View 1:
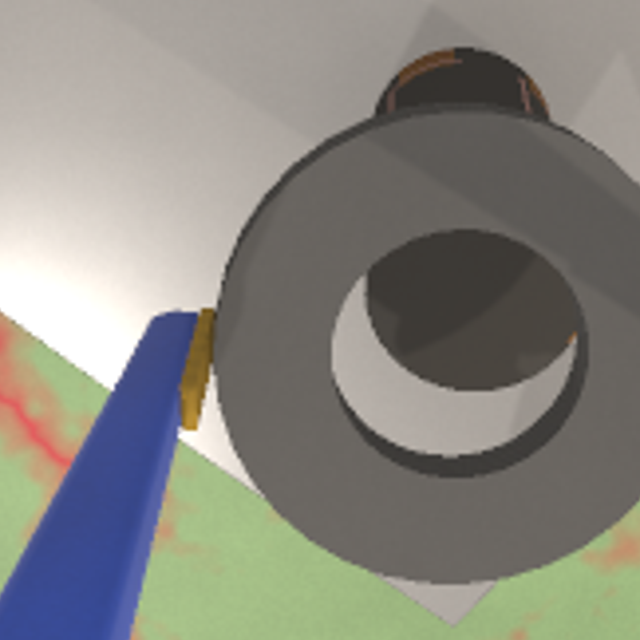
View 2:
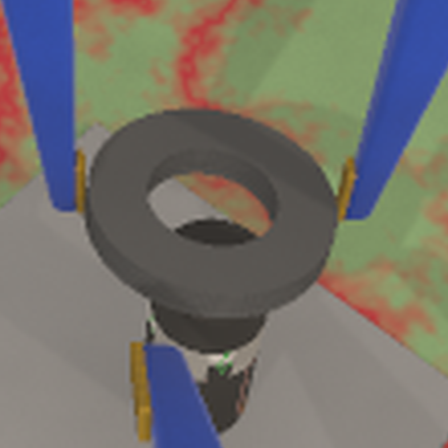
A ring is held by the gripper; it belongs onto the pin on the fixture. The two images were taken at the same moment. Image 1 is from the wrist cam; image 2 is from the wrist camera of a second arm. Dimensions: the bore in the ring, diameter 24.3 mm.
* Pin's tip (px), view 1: (477, 290)
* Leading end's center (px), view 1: (453, 337)
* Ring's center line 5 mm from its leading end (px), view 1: (458, 350)
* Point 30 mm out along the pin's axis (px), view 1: (489, 420)
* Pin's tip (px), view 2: (214, 269)
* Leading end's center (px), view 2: (206, 221)
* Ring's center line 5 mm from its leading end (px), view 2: (210, 203)
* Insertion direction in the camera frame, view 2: [0.02, 0.59, 0.81]
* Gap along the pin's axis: 15.0 mm
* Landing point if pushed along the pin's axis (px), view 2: (199, 262)
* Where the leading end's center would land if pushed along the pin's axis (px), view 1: (449, 278)
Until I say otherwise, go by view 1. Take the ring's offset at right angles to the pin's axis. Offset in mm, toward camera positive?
1.7 mm
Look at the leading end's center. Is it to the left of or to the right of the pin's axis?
Left
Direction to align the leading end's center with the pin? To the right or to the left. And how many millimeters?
2.8 mm right
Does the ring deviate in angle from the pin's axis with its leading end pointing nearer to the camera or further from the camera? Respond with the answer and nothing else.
Further
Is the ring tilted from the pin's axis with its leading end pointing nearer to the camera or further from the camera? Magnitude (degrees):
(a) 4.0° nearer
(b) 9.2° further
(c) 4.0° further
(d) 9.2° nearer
b
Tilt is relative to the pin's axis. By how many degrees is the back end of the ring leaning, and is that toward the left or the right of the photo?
5.3°, toward the right.
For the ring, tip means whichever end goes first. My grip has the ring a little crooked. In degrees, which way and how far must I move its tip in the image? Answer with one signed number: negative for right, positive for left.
-5.3°
